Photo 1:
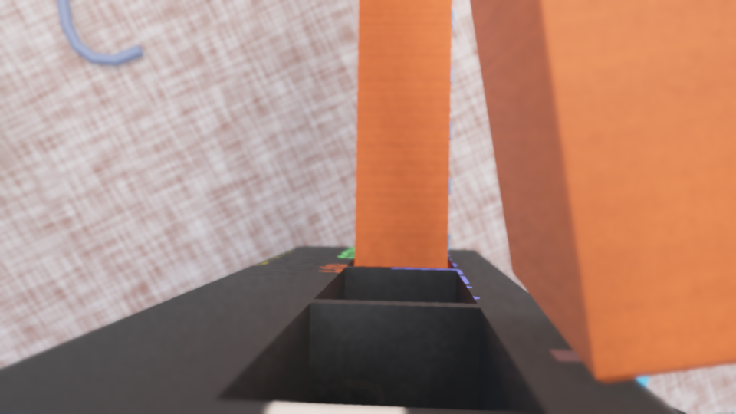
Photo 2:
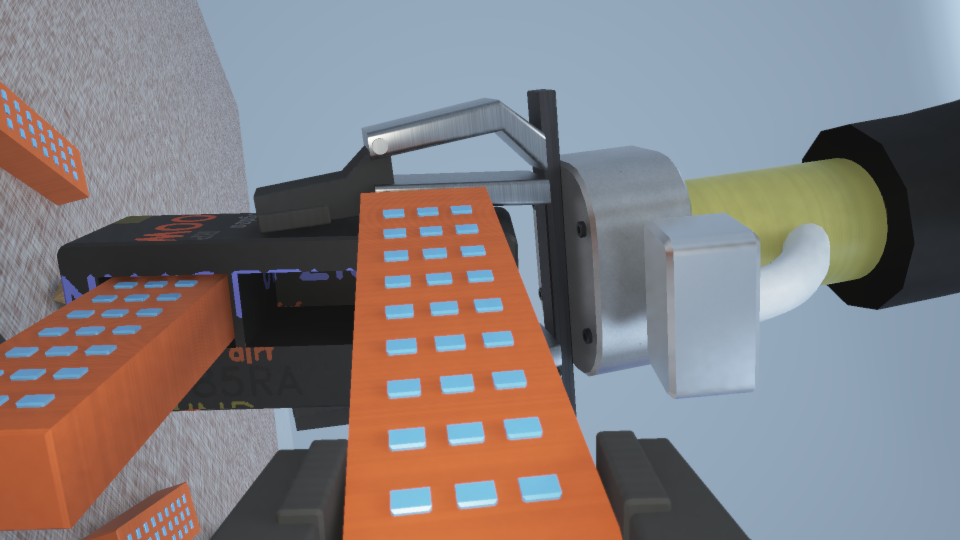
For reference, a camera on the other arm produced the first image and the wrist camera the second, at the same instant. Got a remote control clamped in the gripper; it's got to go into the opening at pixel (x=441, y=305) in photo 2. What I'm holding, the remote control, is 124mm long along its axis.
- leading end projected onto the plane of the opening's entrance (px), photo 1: (638, 339)
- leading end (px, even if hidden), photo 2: (425, 222)
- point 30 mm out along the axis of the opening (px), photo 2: (436, 344)
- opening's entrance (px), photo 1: (388, 339)
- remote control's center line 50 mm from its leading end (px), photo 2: (439, 314)
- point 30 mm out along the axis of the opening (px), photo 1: (393, 31)
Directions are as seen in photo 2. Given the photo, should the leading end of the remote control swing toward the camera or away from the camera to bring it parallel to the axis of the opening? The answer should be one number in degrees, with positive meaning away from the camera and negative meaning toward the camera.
9
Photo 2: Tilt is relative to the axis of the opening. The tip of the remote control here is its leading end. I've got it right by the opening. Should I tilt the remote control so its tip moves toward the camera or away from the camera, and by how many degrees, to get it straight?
Tip away from the camera, 9°
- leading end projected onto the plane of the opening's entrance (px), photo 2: (425, 219)
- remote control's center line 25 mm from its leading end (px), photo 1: (605, 51)
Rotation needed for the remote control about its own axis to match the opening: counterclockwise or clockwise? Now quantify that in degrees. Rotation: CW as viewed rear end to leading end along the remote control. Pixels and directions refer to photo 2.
0°
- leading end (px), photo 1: (639, 302)
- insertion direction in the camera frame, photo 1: [-0.02, 1.00, 0.01]
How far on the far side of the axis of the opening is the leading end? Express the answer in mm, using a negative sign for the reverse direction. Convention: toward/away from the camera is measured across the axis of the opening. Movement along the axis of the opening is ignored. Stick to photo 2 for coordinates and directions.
-23.8
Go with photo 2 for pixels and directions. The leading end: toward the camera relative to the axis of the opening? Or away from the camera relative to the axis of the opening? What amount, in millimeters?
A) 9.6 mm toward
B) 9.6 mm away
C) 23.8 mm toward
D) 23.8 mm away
C
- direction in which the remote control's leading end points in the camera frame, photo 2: [-0.13, -0.44, 0.89]
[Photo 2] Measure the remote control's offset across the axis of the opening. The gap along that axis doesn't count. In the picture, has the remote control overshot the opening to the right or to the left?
It has overshot to the left.
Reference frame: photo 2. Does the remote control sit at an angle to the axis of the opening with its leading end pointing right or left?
left
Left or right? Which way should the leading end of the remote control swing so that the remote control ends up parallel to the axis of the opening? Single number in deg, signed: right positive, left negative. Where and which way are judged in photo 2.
8
